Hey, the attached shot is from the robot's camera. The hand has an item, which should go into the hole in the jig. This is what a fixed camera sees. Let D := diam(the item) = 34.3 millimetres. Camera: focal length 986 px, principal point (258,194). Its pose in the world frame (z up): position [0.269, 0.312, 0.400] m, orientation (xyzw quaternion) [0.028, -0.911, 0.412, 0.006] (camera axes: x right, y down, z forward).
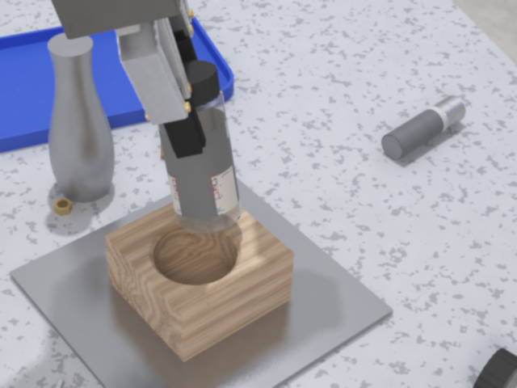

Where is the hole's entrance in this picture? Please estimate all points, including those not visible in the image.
(195,251)

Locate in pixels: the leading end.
(209,219)

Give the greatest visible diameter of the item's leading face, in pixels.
58

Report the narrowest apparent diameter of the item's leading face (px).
29

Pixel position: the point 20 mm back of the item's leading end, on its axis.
(203,185)

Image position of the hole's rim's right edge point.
(237,251)

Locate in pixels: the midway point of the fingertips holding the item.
(191,118)

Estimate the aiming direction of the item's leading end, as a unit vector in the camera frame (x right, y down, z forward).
[0.13, 0.87, 0.48]

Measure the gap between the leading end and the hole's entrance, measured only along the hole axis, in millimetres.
8.3

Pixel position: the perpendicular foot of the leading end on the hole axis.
(195,240)

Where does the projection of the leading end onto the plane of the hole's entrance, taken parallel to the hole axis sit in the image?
(209,230)

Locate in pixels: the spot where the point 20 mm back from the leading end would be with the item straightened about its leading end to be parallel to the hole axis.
(209,190)

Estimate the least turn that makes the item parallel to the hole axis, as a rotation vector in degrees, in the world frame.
[-12, -10, 0]

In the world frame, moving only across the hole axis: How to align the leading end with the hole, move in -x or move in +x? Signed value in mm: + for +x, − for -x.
6.1

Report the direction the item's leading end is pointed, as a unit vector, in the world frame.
[-0.17, 0.20, -0.96]

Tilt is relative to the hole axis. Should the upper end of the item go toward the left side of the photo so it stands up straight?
No

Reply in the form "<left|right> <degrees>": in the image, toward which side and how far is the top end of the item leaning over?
left 8.8

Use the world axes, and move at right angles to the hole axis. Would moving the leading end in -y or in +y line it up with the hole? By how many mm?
16.3 mm +y

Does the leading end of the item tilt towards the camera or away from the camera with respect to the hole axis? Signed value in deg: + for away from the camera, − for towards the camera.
-12.7

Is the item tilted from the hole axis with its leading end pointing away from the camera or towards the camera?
Towards

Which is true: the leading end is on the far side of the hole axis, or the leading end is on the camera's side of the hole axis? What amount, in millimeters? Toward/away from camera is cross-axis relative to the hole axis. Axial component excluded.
15.7 mm to the far side
